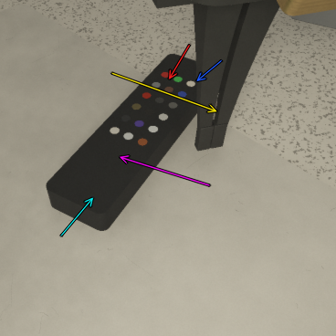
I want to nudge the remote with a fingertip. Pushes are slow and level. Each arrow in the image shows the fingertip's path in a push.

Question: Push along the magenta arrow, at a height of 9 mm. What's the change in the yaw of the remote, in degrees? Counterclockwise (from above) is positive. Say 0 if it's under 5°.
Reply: -18
